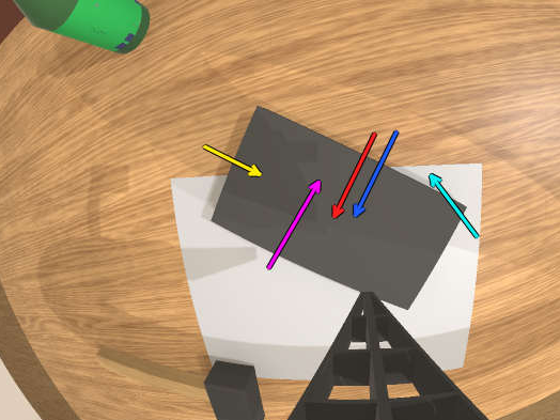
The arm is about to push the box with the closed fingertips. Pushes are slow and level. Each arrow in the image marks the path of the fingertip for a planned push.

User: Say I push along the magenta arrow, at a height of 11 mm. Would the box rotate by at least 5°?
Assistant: Yes
